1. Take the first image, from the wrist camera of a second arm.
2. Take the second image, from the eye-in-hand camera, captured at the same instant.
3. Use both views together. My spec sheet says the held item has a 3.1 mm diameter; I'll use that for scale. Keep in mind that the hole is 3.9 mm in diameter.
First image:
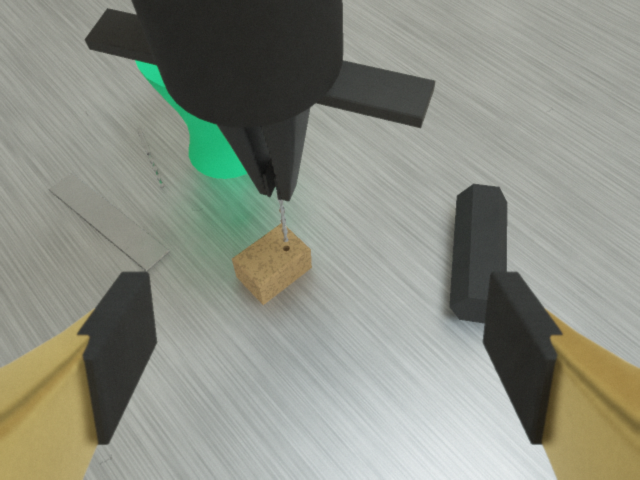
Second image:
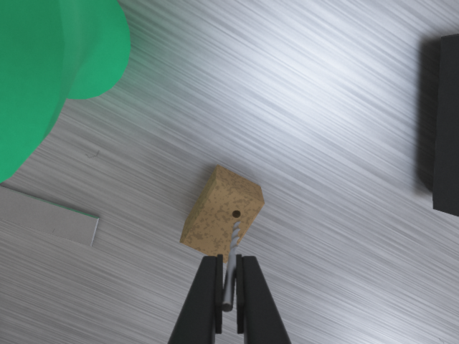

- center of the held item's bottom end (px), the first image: (285, 240)
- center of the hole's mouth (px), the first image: (286, 248)
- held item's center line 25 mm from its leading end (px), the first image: (281, 208)
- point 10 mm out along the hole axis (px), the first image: (285, 238)
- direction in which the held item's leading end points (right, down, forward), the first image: [0.04, 0.67, 0.74]
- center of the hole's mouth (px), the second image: (236, 214)
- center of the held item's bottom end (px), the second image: (237, 223)
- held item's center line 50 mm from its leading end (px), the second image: (228, 292)
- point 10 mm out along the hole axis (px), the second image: (236, 225)
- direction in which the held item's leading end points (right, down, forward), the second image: [0.07, -0.21, 0.97]
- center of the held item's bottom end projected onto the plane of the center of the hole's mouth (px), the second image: (236, 214)
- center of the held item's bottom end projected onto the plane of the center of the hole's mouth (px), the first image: (286, 248)
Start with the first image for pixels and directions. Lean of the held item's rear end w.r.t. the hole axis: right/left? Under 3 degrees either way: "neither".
neither
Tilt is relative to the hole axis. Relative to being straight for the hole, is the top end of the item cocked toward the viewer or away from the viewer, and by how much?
Away from the viewer, 8°
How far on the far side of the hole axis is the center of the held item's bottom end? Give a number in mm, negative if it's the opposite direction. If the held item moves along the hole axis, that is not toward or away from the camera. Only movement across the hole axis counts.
0
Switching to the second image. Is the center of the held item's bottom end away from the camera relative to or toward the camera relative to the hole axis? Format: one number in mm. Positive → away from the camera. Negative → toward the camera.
0
